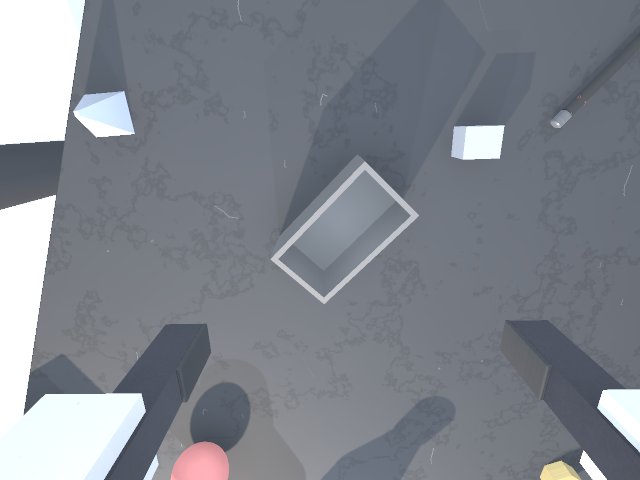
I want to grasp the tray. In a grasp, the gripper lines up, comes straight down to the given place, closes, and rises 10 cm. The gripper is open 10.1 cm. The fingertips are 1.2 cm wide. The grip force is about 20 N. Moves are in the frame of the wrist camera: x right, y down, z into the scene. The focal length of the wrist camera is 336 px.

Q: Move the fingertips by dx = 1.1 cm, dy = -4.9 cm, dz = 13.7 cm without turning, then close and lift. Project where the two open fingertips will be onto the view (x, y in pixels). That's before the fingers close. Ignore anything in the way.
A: [284, 219] and [418, 217]

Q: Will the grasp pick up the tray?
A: Yes.
